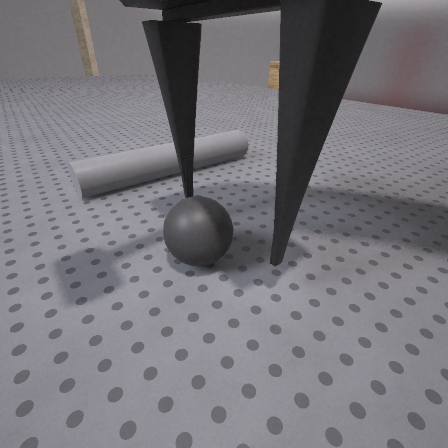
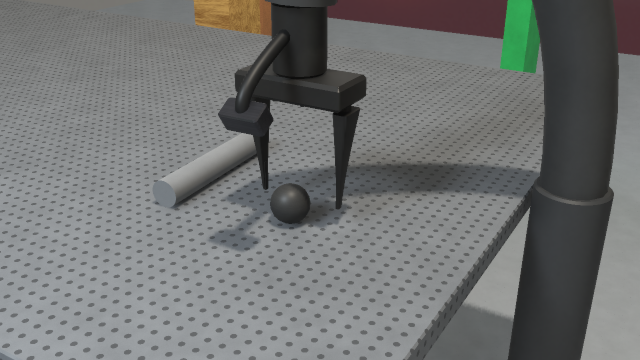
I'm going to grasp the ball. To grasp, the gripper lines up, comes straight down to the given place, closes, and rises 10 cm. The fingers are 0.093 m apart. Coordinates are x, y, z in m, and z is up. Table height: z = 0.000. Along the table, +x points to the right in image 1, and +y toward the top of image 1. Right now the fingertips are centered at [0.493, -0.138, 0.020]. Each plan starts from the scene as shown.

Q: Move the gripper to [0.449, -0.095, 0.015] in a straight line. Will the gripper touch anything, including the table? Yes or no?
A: Yes

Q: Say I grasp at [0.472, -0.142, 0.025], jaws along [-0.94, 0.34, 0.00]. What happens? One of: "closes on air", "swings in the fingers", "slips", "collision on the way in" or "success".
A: success

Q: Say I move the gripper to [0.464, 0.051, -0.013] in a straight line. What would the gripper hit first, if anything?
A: The rod

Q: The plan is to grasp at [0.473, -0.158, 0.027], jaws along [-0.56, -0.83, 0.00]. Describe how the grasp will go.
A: It's held firmly, and lifts cleanly.

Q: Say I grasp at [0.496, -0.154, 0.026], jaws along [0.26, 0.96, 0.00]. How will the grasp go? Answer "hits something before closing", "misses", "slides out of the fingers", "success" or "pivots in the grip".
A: slides out of the fingers

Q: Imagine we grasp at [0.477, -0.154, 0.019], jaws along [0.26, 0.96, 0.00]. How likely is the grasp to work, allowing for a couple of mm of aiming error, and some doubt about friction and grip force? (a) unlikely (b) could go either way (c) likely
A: c
